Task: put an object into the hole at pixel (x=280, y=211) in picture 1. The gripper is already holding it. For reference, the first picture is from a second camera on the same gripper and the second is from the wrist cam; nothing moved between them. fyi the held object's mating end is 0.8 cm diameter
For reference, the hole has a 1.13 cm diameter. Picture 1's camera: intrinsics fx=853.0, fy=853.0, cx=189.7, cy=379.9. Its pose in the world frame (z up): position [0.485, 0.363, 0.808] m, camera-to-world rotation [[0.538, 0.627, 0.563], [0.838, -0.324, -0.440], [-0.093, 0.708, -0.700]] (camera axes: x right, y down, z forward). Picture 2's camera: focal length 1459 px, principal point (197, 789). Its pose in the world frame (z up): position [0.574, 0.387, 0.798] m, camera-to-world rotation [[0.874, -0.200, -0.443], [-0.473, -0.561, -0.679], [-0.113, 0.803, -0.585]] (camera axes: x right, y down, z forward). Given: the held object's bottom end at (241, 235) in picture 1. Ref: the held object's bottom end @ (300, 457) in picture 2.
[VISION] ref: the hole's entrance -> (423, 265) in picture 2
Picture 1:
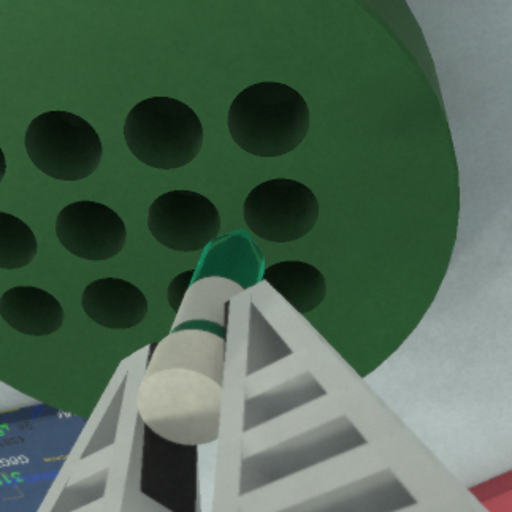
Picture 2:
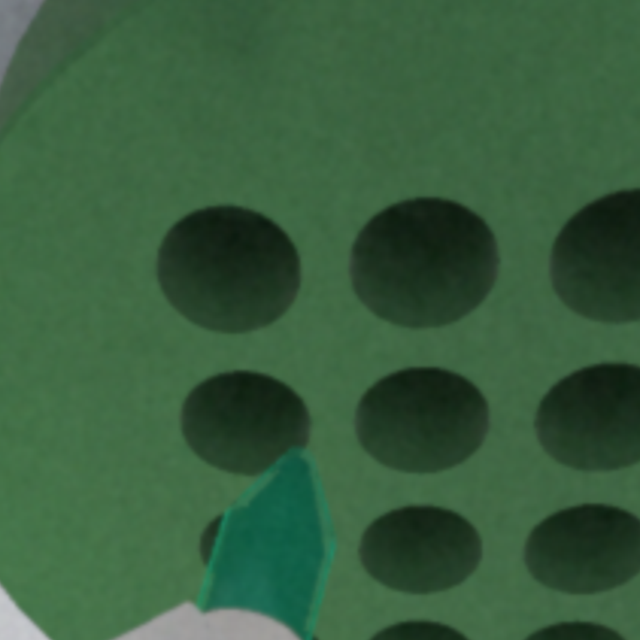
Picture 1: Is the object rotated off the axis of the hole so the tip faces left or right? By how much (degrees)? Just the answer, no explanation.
6° right
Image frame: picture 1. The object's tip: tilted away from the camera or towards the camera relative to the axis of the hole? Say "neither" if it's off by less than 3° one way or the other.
Away
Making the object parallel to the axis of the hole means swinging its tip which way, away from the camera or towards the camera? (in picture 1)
Towards
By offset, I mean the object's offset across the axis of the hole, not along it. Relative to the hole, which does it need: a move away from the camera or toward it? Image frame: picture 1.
away
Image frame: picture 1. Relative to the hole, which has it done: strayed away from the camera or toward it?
toward
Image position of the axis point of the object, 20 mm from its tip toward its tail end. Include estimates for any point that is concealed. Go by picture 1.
(213, 320)
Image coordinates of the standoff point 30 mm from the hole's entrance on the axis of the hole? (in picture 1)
(276, 348)
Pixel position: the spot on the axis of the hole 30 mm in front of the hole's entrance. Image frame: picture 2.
(413, 545)
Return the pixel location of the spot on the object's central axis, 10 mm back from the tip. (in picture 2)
(270, 564)
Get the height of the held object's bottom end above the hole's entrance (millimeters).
17.1
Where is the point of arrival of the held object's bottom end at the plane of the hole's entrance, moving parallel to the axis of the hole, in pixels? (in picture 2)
(316, 311)
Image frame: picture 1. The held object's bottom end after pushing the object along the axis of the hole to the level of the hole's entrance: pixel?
(247, 165)
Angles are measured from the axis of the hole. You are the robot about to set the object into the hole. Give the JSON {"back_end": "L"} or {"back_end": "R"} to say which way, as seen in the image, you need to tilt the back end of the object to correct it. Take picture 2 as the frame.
{"back_end": "R"}
